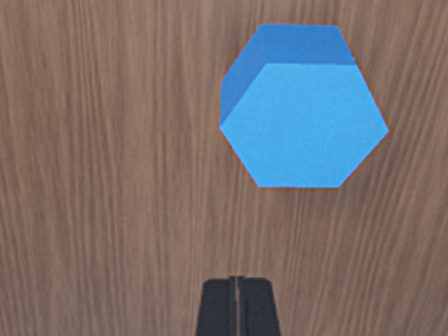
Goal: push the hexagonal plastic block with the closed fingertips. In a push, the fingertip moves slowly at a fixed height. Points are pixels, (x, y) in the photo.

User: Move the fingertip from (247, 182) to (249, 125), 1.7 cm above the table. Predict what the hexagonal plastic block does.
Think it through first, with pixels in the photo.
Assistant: In the photo, it goes mostly up.
The center of mass is at (298, 104). Projected to the push's height, it's at (297, 99).
The push's line passes left of the center of mass.
Pushing up, left of the center of mass, turns it clockwise.
Answer: It slides, and turns clockwise by about 15° (seen from above).
